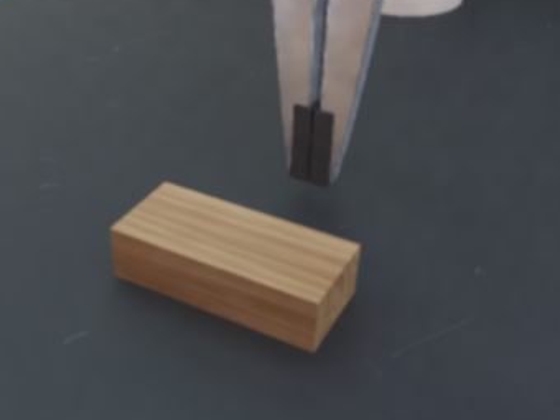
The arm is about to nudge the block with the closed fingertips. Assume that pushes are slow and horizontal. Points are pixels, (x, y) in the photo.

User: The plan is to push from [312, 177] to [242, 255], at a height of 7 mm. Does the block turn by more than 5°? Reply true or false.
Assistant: false
